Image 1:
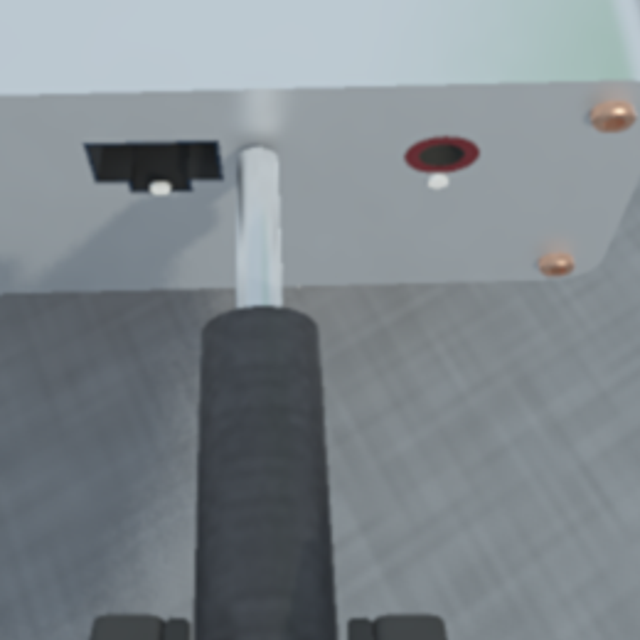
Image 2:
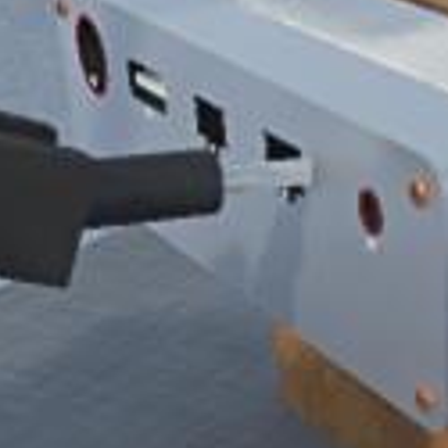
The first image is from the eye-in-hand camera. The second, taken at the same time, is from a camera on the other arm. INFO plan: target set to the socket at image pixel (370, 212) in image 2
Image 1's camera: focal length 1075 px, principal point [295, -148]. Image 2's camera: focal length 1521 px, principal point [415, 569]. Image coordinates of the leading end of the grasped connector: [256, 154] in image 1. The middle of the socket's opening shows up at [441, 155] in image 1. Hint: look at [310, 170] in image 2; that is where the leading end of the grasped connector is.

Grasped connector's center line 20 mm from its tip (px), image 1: [260, 359]
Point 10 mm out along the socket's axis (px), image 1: [454, 253]
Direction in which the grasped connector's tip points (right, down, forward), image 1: [-0.04, -0.63, 0.77]
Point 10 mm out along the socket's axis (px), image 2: [312, 225]
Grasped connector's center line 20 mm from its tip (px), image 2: [198, 182]
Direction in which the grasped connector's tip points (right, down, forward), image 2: [0.83, -0.22, 0.51]
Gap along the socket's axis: 0.3 mm
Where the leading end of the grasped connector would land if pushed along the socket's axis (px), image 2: [312, 170]
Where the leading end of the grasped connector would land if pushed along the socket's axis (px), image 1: [256, 151]
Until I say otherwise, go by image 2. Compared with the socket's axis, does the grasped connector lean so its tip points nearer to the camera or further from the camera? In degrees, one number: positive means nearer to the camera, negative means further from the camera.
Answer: -4
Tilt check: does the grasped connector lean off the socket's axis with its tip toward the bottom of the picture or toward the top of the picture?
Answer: Down
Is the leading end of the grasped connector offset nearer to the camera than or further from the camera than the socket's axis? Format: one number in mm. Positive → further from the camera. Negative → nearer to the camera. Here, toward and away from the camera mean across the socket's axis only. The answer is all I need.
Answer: +16.4
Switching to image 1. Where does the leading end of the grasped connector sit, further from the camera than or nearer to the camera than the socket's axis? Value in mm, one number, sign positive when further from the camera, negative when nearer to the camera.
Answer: -2.5
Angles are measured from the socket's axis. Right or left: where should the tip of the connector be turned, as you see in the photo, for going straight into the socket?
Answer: right
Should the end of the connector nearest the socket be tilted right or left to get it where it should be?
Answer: right
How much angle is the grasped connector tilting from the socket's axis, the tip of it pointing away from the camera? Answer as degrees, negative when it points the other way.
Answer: +6
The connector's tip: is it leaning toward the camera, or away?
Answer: away
